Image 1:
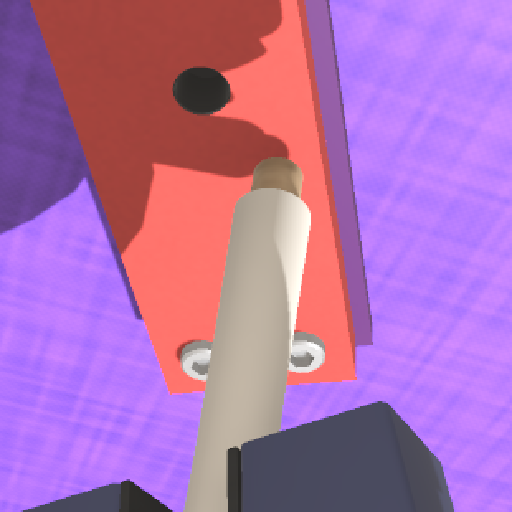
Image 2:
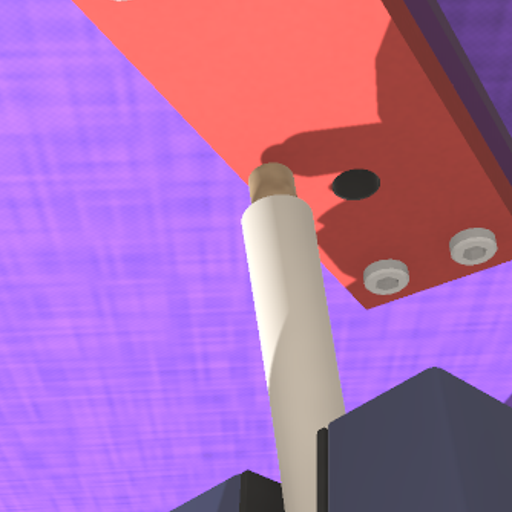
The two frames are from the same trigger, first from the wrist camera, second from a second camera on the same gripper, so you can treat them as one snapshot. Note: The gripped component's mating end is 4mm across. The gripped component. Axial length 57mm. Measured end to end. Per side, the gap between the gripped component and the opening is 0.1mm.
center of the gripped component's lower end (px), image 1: (278, 174)
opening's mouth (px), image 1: (201, 91)
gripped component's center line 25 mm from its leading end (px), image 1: (239, 428)
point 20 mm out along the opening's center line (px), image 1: (181, 272)
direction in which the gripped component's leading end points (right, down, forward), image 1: [0.14, -0.78, 0.60]
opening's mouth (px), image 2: (356, 184)
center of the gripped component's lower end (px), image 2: (270, 178)
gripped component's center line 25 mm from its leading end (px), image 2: (309, 422)
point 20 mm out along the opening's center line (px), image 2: (379, 373)
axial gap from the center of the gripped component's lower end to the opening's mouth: 2.1 mm
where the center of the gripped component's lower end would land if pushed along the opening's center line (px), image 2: (269, 159)
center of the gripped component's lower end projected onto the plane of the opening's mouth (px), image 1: (279, 157)

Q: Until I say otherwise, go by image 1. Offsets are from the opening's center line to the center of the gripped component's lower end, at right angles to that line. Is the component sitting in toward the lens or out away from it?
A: out

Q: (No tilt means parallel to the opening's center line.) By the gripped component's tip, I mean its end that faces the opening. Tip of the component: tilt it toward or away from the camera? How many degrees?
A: Away, 3°

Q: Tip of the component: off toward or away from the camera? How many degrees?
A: Toward, 3°

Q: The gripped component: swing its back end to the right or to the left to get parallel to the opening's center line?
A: right

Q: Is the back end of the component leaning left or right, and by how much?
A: Left, 4°

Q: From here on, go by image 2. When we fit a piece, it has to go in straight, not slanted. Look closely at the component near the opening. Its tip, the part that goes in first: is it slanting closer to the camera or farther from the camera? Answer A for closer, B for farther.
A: B

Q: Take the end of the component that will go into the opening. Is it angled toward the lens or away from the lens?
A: Away from the lens
